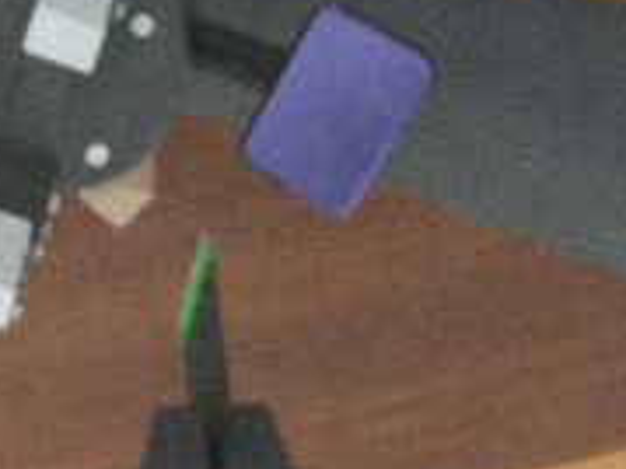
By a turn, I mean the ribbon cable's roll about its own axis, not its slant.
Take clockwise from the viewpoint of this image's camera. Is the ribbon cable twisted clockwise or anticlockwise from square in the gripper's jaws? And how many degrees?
clockwise, 17°
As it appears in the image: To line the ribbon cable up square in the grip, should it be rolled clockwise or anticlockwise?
anticlockwise
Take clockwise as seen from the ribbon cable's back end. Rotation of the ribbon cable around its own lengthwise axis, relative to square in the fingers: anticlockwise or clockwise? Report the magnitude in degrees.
clockwise, 17°
